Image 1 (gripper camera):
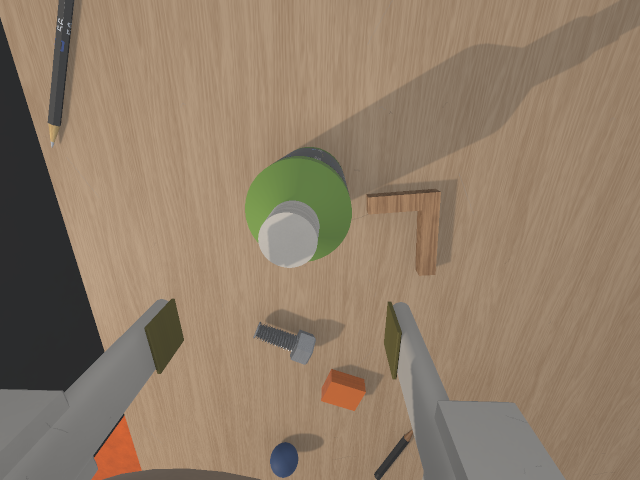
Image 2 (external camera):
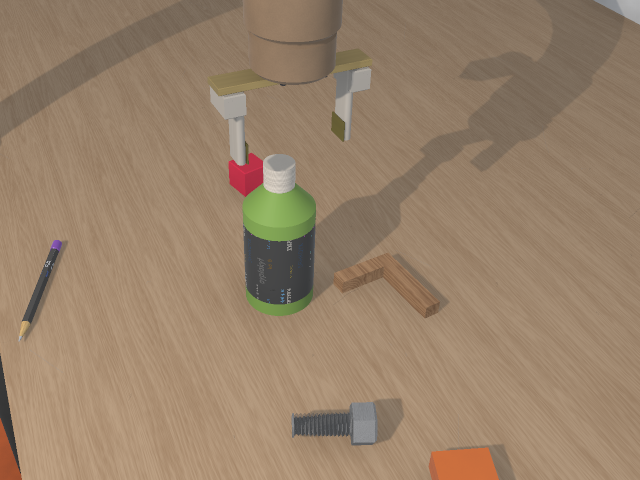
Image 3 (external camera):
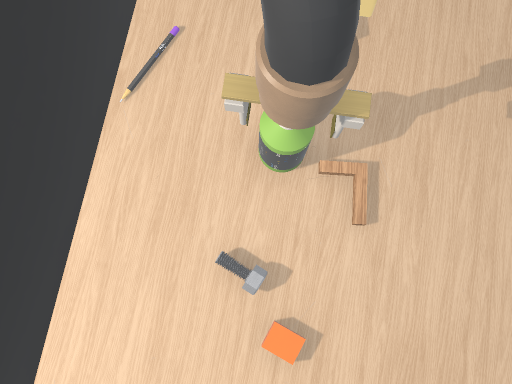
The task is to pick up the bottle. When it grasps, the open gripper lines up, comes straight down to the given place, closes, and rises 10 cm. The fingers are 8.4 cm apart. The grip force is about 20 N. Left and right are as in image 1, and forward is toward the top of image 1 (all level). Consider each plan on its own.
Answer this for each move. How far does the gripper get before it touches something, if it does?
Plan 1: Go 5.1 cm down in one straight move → All the way
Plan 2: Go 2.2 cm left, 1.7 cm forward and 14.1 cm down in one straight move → About 7.4 cm
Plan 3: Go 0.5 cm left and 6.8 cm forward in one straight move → All the way
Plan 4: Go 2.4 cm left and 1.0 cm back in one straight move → All the way
